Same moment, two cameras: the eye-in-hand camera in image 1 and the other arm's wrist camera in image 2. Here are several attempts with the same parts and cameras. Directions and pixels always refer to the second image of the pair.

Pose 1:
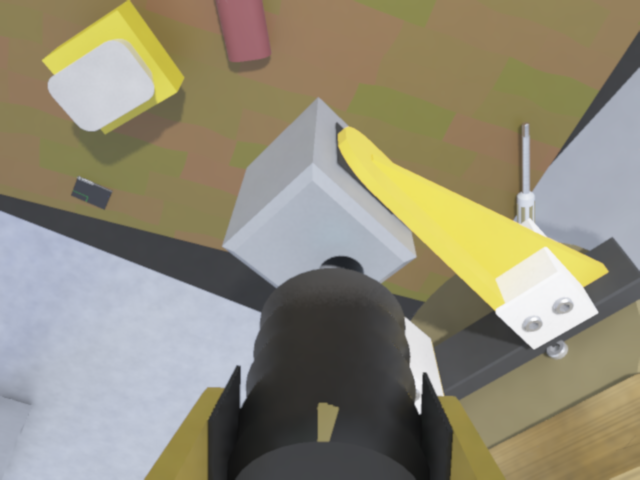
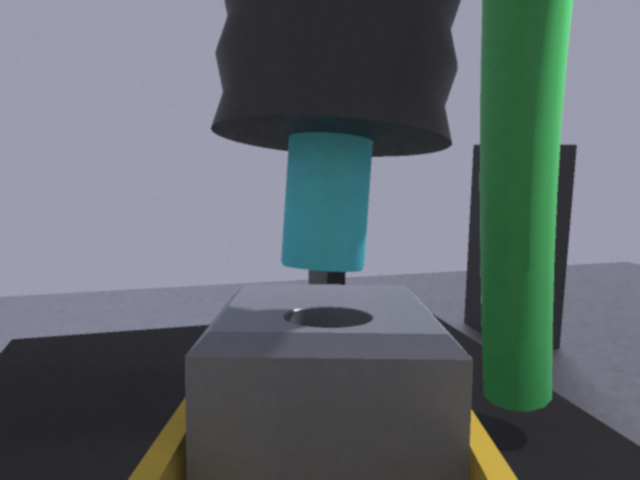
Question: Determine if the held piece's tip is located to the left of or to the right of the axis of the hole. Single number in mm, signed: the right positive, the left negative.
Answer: -0.6

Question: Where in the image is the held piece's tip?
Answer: [322, 267]

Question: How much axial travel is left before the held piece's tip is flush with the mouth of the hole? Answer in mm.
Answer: 4.9 mm

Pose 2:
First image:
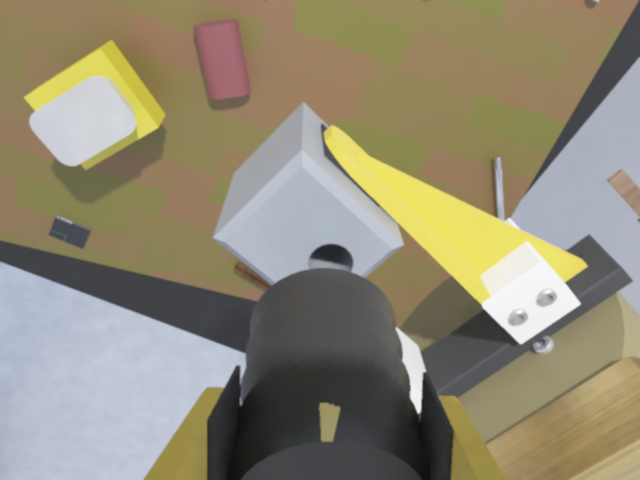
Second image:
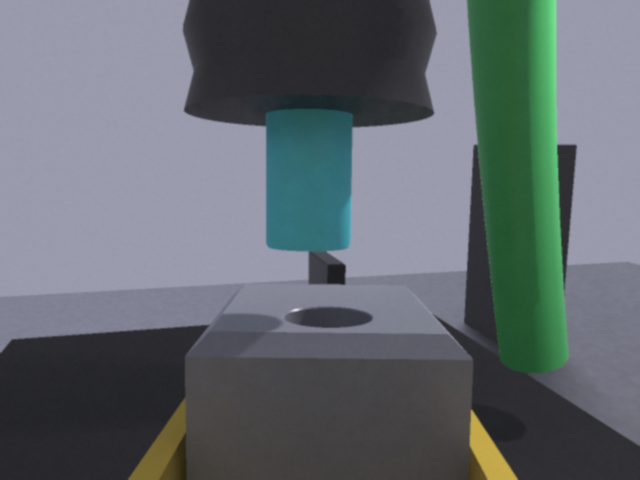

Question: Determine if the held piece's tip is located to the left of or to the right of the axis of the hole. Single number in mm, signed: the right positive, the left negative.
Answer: -2.1

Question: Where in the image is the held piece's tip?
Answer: [308, 246]

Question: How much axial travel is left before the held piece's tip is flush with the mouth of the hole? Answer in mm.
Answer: 7.2 mm

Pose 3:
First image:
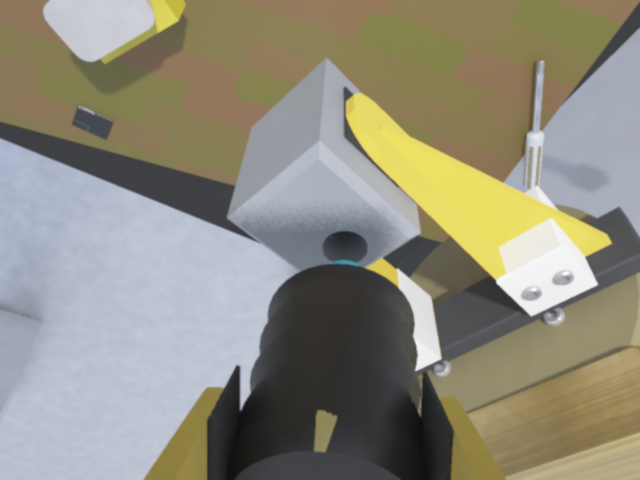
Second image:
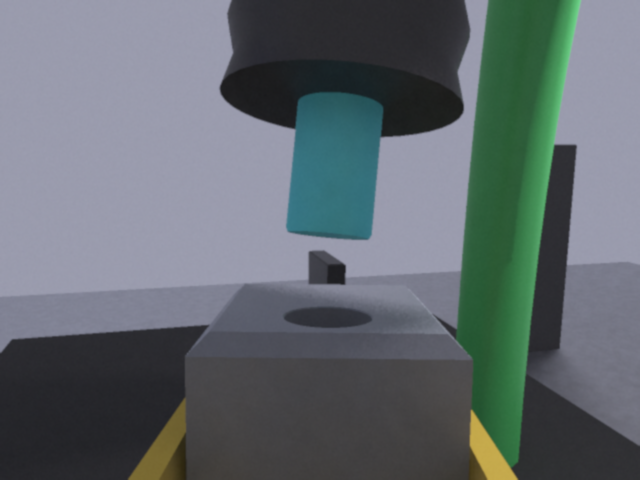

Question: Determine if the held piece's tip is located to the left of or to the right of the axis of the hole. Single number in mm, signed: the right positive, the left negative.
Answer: -0.1

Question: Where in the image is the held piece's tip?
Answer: [328, 235]

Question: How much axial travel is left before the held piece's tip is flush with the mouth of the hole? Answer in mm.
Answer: 8.4 mm
